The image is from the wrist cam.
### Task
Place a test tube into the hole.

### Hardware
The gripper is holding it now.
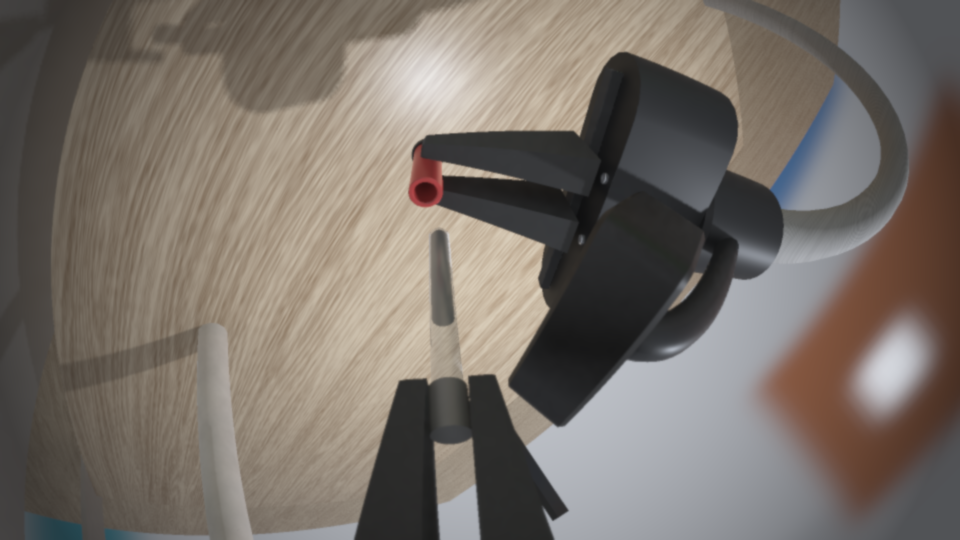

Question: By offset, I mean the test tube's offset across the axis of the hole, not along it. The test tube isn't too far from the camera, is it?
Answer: Yes, it is.
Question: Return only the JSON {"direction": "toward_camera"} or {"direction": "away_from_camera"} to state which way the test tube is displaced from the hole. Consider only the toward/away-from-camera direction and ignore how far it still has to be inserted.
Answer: {"direction": "away_from_camera"}
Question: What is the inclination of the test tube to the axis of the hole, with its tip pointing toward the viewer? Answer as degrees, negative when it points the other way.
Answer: -3
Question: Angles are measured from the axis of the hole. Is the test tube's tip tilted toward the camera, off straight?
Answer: No.
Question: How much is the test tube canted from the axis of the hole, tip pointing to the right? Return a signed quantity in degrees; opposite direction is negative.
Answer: -1
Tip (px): (438, 235)
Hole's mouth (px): (425, 193)
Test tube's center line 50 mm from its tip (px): (442, 314)
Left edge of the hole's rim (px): (413, 192)
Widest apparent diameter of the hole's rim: 24 px
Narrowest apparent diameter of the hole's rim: 21 px
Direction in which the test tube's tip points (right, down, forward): [-0.12, -0.60, 0.79]
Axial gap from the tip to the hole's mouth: 2.7 mm
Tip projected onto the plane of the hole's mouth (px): (438, 232)
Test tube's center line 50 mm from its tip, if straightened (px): (440, 319)
